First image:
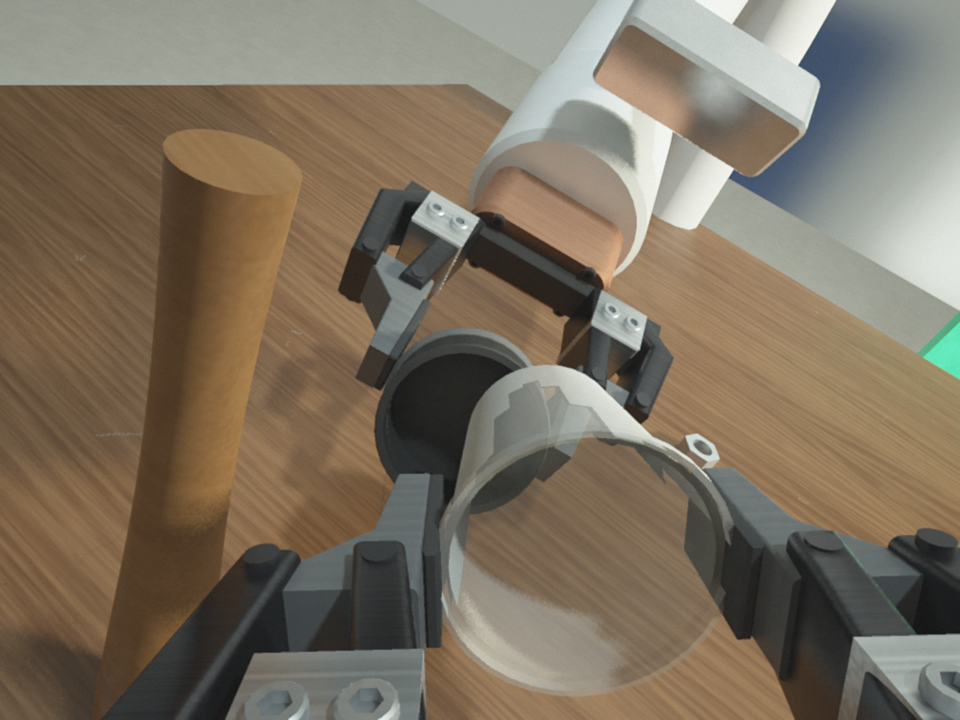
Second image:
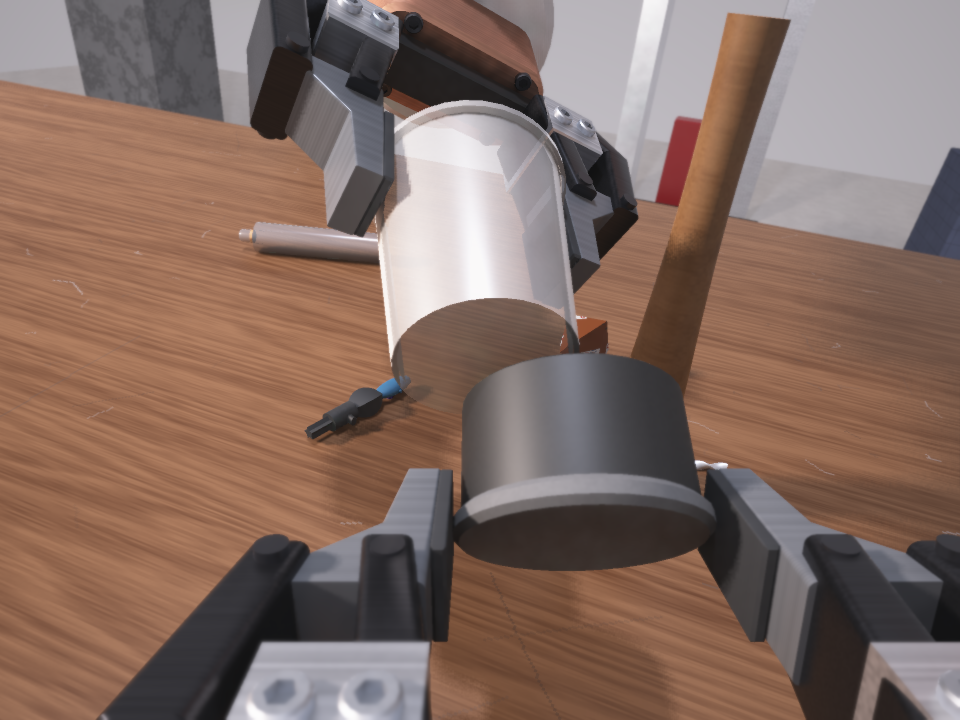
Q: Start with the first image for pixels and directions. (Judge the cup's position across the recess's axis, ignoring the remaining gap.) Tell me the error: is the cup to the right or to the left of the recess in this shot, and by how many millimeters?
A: To the right, 18.4 millimeters

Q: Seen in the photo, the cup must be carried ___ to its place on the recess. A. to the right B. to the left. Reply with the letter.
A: B

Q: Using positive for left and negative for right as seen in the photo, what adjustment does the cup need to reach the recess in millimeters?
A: +18.4 mm

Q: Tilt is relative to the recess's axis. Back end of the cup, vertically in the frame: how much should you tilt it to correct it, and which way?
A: 8°, up

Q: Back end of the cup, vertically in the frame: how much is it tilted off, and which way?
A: 8°, down
